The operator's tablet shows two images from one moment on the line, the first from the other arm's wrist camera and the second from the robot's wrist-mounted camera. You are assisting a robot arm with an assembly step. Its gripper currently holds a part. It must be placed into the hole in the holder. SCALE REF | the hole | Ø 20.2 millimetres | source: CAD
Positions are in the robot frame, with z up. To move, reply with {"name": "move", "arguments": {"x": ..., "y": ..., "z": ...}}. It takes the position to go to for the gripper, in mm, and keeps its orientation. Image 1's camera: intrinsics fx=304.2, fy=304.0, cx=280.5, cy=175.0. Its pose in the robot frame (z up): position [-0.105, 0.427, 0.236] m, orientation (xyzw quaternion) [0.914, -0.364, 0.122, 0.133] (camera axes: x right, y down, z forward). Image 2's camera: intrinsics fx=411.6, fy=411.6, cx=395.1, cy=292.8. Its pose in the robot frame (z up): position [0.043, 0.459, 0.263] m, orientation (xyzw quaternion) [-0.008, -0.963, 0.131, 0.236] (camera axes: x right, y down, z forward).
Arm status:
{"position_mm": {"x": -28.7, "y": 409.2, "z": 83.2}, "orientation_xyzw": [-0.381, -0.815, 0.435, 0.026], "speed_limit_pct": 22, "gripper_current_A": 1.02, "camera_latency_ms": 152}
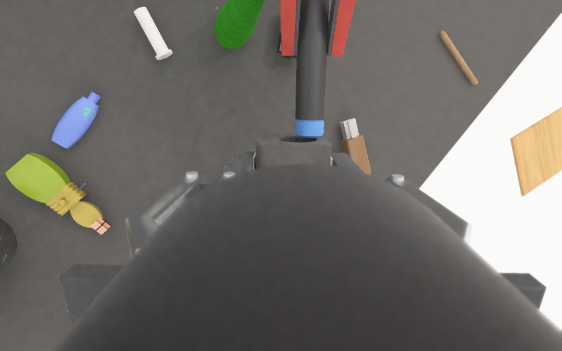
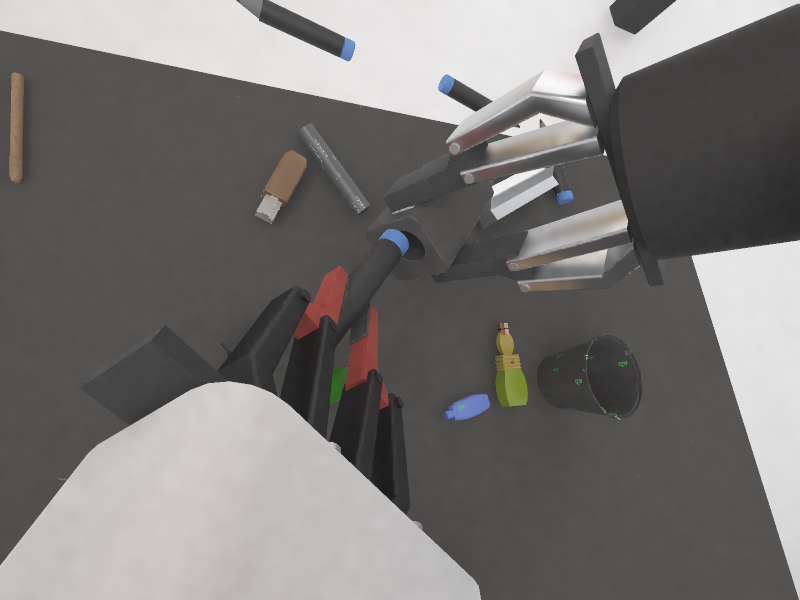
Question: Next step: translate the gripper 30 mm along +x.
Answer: {"name": "move", "arguments": {"x": 1.3, "y": 409.2, "z": 83.2}}
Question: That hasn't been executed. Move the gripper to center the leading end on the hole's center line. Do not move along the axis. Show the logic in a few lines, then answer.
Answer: Now at {"x": -28.7, "y": 409.2, "z": 83.2}
Move by {"x": -5.2, "y": 4.4, "z": -0.2}
x: -28.7 - 5.2 = -33.9
y: 409.2 + 4.4 = 413.6
z: 83.2 - 0.2 = 83.0
Answer: {"name": "move", "arguments": {"x": -33.9, "y": 413.6, "z": 83.0}}
